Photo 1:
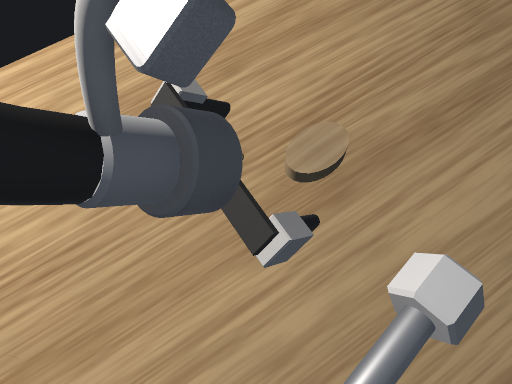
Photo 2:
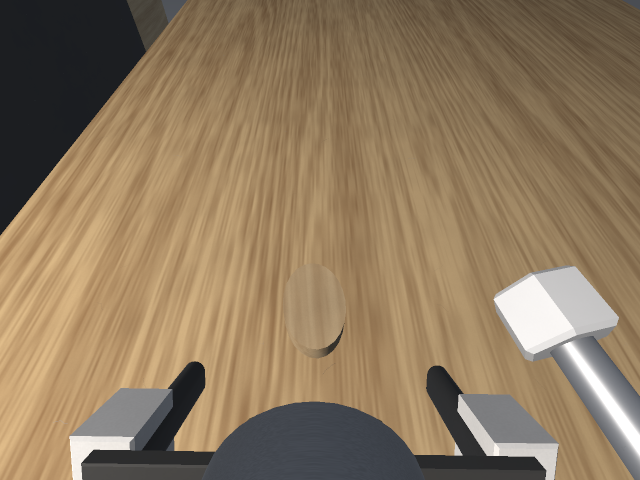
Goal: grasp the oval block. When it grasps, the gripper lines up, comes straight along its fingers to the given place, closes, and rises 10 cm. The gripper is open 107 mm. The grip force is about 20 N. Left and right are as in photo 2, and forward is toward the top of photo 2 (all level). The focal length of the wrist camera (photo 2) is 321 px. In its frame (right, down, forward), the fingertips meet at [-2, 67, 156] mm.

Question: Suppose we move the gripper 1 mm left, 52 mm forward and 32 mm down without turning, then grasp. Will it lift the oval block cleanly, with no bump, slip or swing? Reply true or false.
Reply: true

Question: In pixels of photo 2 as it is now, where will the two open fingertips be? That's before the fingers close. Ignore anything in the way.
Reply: [234, 308] and [395, 310]
